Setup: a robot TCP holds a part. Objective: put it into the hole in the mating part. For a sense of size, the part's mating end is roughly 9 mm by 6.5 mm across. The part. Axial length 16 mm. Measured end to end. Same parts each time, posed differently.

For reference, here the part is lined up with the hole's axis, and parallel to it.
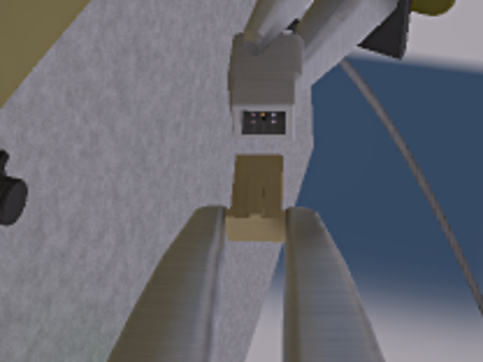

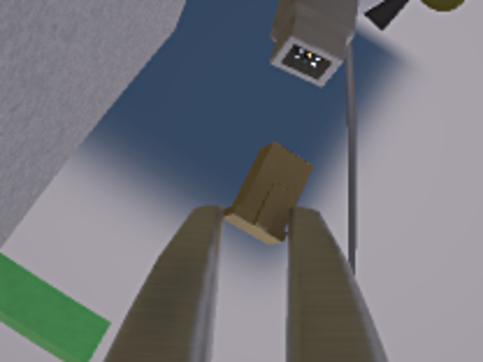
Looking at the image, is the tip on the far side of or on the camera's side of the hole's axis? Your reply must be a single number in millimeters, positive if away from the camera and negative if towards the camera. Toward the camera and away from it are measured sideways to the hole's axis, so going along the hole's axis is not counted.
0

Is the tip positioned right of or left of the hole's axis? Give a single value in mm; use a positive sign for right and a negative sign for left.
0

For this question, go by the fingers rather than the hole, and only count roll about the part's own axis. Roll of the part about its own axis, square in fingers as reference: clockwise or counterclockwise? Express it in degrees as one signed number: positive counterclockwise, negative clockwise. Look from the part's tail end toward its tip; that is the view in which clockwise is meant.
-27

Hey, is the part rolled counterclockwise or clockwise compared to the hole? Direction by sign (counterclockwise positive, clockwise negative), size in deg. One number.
-4

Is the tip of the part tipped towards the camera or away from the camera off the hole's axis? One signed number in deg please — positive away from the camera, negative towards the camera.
-15
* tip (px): [287, 156]

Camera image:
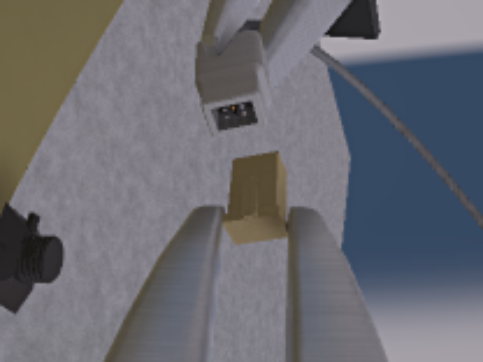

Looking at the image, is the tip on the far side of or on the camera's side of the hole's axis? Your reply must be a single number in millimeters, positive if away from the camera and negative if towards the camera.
-4

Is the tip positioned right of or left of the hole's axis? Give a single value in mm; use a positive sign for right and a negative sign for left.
+5

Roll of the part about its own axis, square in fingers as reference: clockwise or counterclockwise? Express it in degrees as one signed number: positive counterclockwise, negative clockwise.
+16

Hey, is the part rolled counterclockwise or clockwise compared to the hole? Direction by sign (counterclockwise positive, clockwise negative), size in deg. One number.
+5

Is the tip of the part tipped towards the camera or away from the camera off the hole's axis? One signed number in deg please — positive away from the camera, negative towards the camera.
-2
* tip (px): [260, 165]
